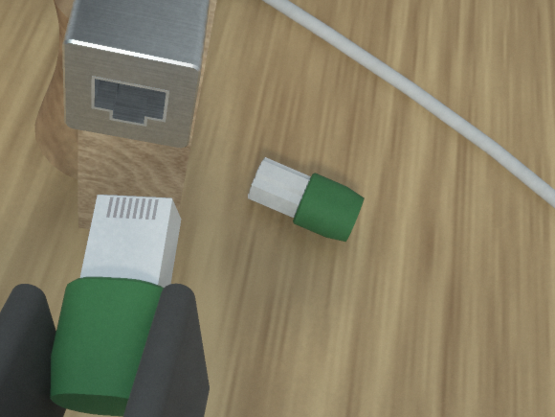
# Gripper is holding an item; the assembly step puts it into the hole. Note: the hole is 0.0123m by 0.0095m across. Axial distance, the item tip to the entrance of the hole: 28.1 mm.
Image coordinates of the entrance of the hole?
(129, 99)
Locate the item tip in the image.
(140, 205)
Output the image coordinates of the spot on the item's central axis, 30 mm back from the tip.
(106, 391)
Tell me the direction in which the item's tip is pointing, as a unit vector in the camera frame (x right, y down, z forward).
[0.07, -0.92, 0.38]
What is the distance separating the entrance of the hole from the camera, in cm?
15.4 cm
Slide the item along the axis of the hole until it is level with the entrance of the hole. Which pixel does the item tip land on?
(161, 74)
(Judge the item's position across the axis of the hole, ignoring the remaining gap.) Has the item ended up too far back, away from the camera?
No
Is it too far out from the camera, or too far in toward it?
Too far in toward the camera, 8.0 mm.
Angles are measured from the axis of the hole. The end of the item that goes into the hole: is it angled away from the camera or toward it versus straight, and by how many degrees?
Toward the camera, 8°
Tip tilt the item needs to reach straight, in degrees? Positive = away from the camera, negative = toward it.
+8°
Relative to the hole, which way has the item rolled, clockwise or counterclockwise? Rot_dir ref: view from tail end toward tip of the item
Counterclockwise
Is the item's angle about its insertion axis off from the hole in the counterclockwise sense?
Yes.
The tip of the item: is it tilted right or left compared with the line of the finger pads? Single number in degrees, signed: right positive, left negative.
4
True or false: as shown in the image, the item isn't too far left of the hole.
True
